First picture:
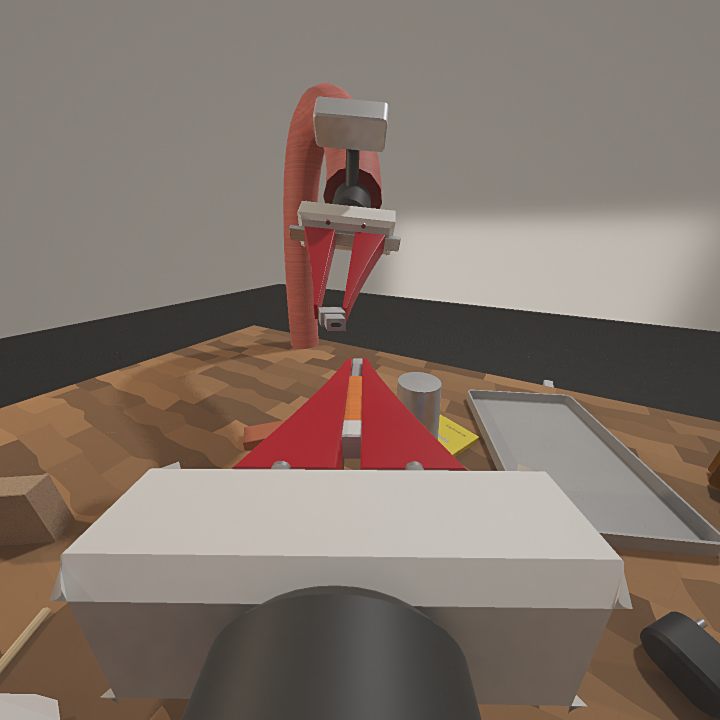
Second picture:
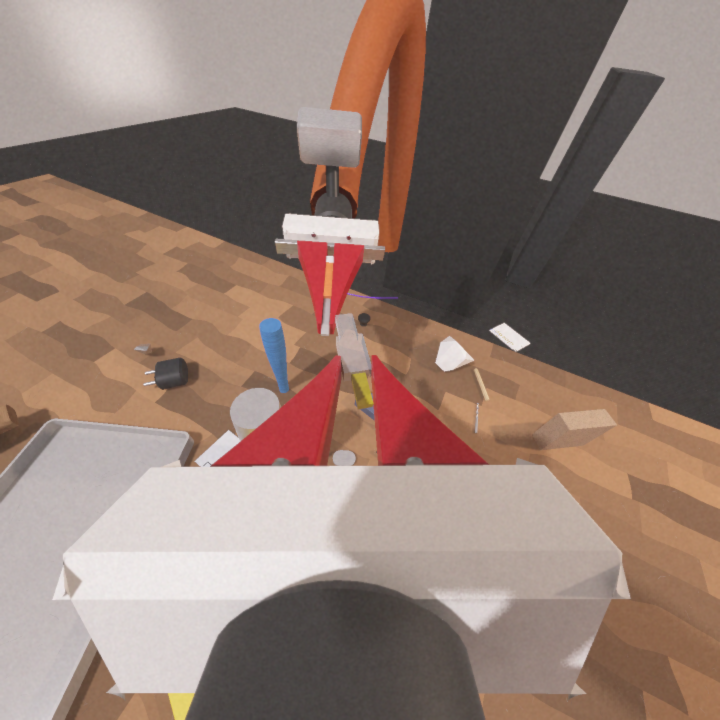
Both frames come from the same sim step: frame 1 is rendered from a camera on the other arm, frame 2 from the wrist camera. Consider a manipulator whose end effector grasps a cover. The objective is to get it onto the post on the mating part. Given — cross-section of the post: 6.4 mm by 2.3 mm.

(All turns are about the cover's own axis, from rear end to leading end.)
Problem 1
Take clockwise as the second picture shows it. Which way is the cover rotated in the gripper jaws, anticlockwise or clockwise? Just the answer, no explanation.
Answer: Clockwise
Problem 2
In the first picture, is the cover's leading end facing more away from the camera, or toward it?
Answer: Toward
